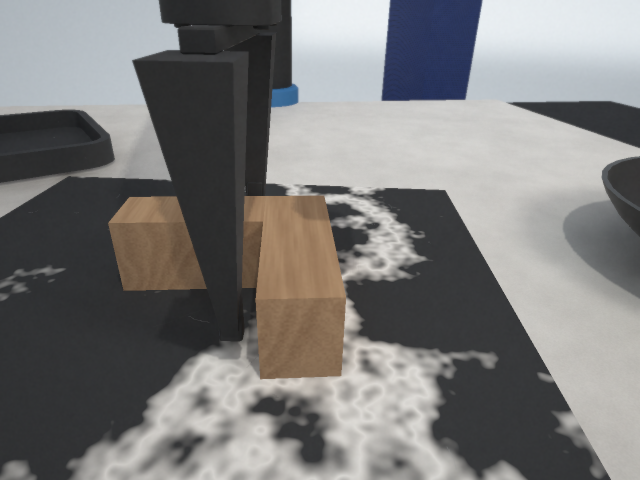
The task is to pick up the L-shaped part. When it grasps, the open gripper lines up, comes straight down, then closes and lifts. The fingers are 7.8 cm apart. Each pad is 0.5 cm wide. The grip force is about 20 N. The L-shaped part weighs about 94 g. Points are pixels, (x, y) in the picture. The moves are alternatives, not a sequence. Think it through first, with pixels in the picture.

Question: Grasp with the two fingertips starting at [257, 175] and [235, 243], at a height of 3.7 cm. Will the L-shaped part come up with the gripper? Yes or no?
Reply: Way in: clear.
Between the pads: nothing. They close 0.2 cm short of it.
Answer: No

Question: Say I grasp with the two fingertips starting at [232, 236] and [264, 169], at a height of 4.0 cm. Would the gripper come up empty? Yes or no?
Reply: Way in: clear.
Between the pads: nothing. They close 0.6 cm short of it.
Answer: Yes
